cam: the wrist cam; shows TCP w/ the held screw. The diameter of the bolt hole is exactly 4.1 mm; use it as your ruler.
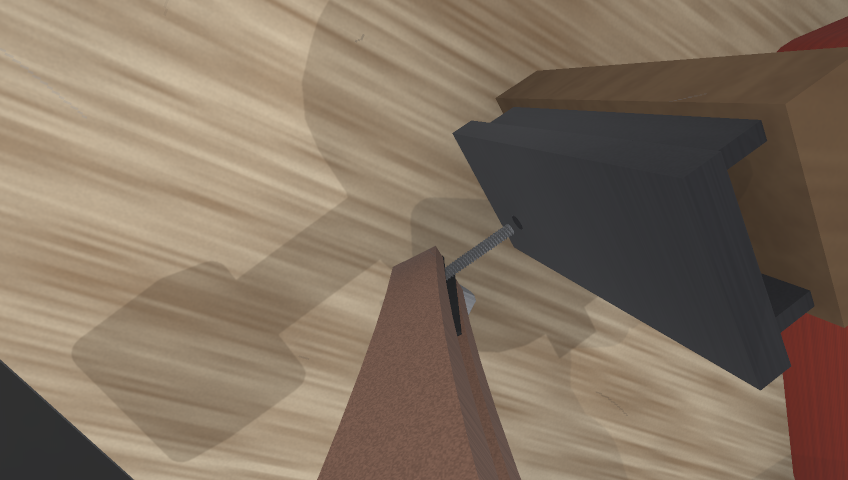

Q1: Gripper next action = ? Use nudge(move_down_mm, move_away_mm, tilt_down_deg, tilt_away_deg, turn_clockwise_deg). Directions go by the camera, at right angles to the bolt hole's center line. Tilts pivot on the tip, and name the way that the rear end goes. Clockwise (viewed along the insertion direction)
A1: nudge(-0.3, 0.4, 0, 0, 0)

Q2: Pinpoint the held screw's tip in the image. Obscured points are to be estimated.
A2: (510, 228)

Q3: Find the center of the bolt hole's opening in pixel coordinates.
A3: (517, 222)

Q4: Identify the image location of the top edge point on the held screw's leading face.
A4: (507, 223)

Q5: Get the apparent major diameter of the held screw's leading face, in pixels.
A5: 12 px

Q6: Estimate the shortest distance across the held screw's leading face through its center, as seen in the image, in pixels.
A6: 3 px

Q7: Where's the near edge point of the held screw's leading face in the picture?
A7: (512, 227)

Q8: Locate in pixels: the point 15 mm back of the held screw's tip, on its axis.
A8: (458, 265)

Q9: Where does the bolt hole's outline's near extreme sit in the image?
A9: (519, 221)

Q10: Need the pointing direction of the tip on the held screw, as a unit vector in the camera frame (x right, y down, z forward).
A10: [0.82, -0.56, 0.11]

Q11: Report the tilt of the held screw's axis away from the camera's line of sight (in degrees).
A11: 75 degrees

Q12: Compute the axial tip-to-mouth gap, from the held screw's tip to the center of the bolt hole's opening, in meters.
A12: 0.0022 m

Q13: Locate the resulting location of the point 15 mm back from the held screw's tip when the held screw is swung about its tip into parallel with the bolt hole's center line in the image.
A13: (458, 265)

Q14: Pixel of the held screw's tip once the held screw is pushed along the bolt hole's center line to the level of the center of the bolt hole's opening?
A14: (518, 223)

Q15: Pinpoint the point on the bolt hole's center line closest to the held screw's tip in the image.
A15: (509, 228)
